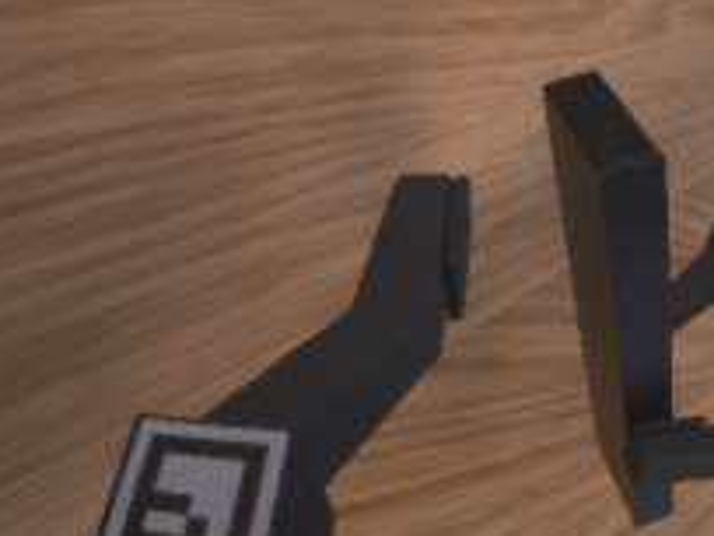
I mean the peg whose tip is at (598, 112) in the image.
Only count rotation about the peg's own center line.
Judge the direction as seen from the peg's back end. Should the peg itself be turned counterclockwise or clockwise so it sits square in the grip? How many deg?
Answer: counterclockwise, 5°
